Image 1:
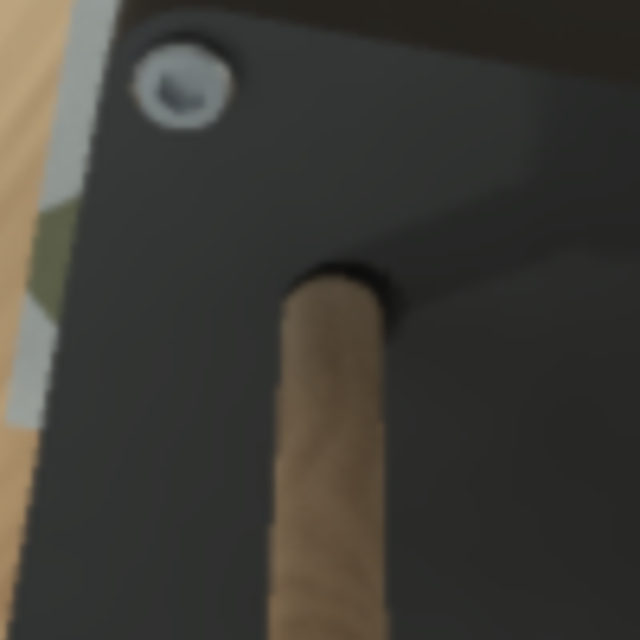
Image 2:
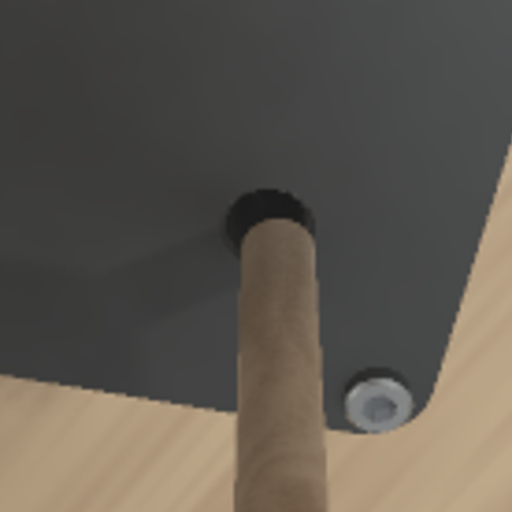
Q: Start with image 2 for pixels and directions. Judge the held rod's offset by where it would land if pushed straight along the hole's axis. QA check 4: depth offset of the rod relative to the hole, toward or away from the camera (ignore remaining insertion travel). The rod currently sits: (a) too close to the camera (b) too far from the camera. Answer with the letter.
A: b
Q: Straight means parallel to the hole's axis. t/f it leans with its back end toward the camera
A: true
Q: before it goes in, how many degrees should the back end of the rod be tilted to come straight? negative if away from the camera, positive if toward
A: -2.7°
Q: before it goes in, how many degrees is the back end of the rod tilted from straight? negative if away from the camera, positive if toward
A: +2.7°
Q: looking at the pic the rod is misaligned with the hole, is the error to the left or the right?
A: to the right
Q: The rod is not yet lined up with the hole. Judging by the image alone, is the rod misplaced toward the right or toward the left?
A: Toward the right
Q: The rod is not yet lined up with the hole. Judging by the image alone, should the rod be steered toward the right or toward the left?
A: Toward the left
